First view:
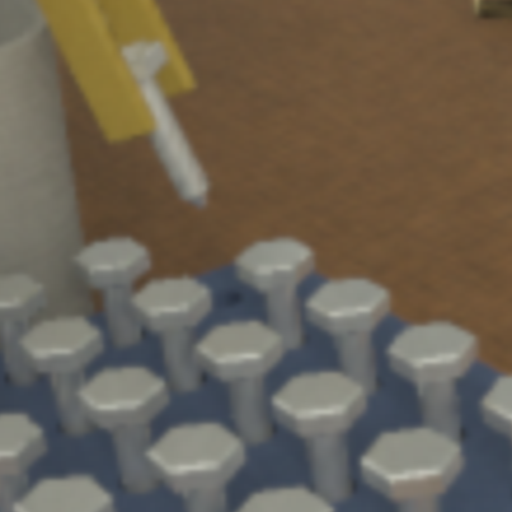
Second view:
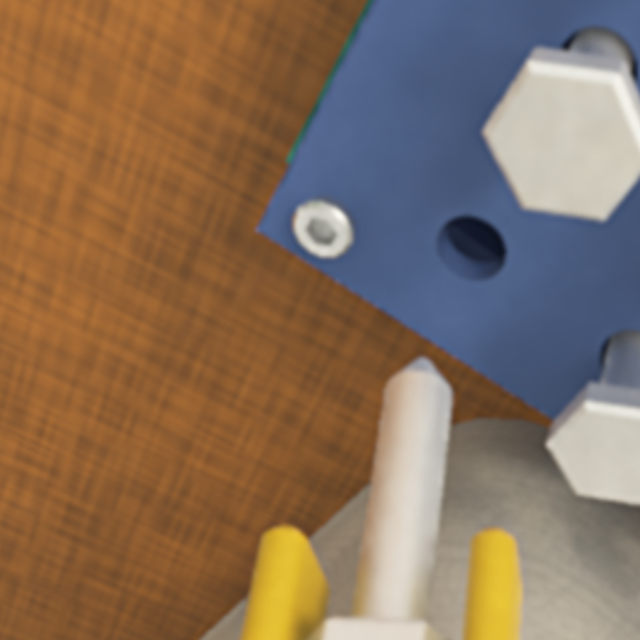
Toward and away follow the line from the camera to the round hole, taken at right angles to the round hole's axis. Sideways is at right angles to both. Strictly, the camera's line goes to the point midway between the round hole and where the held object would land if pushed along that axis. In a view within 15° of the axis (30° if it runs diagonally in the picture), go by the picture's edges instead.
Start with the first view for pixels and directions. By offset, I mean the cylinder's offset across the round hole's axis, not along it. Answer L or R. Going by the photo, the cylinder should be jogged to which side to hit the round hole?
R
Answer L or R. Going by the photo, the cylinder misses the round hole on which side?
L
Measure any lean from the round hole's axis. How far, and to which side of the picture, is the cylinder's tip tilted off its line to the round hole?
17.1° to the right
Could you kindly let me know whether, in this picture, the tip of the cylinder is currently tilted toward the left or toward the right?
The tip is tilted toward the right.
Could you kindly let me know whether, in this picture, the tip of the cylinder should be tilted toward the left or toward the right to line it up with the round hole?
The tip should be tilted toward the left.
